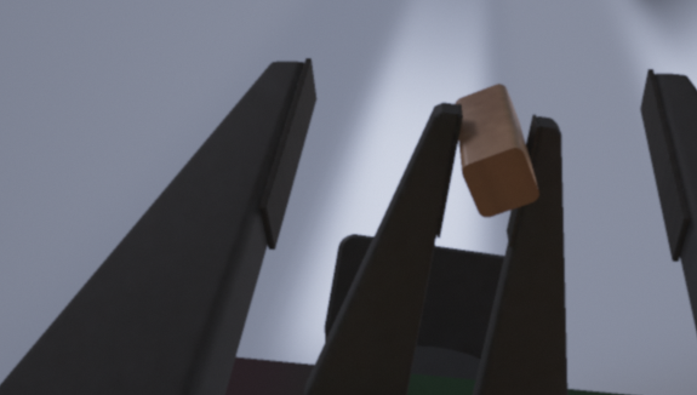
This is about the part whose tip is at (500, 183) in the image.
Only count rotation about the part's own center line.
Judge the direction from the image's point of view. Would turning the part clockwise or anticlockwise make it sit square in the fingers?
Clockwise

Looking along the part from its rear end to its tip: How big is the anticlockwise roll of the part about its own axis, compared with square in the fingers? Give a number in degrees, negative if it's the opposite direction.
-31

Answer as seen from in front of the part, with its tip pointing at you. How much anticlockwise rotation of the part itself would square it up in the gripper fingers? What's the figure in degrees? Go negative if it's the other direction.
-31
